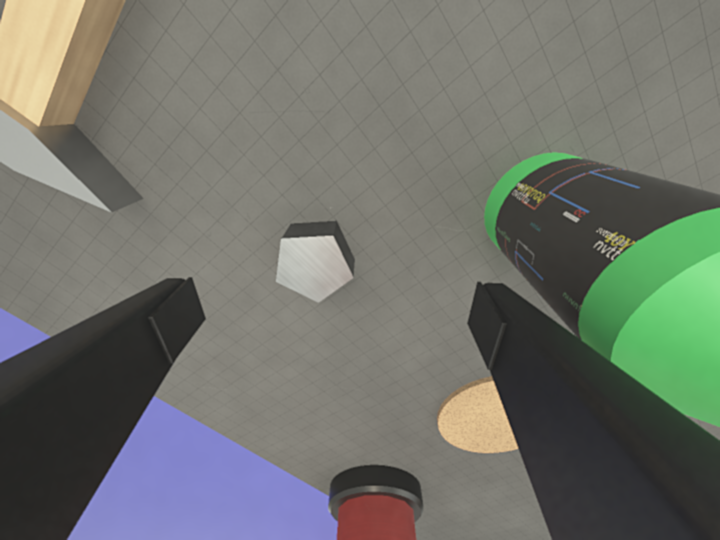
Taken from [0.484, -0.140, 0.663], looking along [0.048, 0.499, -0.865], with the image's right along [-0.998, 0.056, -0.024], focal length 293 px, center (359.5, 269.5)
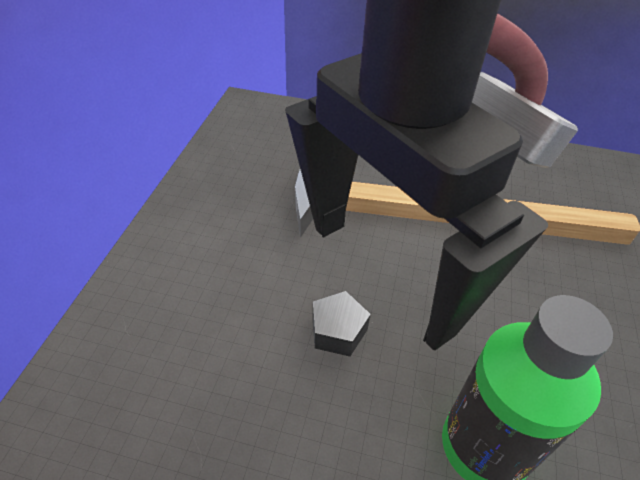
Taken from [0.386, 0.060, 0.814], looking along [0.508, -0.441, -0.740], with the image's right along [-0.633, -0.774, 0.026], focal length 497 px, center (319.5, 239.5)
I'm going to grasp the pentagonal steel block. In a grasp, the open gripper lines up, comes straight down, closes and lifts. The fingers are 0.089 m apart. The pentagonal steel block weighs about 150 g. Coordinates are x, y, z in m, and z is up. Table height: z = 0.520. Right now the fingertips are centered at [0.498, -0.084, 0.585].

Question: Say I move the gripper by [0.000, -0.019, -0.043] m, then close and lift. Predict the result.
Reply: The fingers miss it, and close on air.
